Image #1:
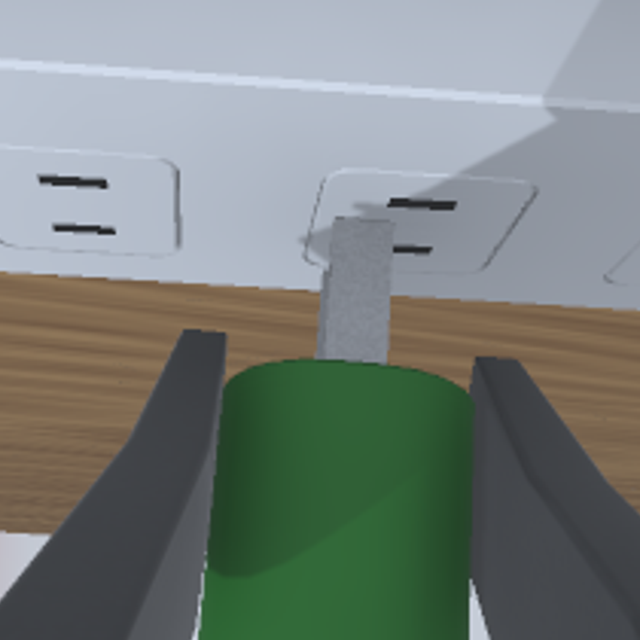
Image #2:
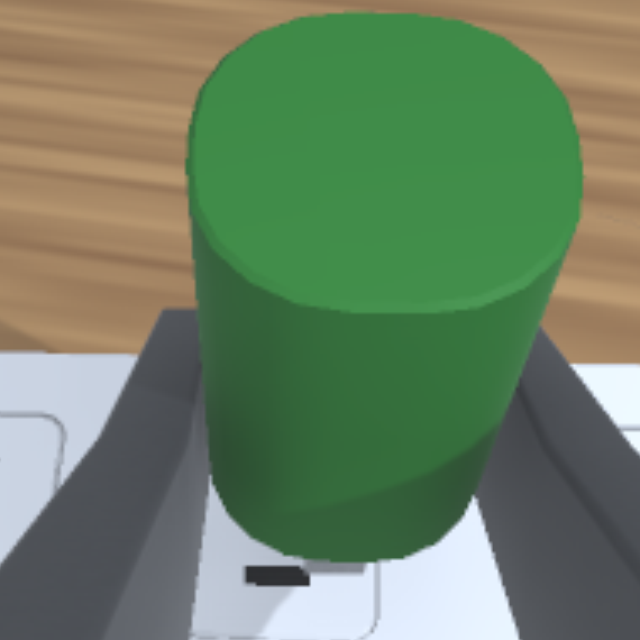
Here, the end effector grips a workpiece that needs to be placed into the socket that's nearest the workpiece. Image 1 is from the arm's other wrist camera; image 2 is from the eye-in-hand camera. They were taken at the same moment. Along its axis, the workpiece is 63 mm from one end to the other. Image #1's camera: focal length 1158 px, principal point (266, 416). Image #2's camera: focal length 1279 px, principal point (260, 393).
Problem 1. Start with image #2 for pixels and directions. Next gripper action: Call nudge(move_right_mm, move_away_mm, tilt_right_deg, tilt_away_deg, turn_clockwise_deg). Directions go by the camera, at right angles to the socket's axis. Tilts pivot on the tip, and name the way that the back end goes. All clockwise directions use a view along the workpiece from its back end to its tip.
nudge(-6.1, 0.3, -2, 5, 1)
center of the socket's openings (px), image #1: (411, 227)
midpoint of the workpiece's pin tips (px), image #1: (356, 248)
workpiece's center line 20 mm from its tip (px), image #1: (345, 420)
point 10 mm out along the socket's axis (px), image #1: (410, 313)
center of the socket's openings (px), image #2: (279, 523)
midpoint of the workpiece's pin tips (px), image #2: (334, 513)
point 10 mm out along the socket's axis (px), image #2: (276, 480)
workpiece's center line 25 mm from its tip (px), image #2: (348, 410)
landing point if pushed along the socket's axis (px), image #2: (333, 525)
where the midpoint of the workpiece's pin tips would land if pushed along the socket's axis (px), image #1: (356, 224)
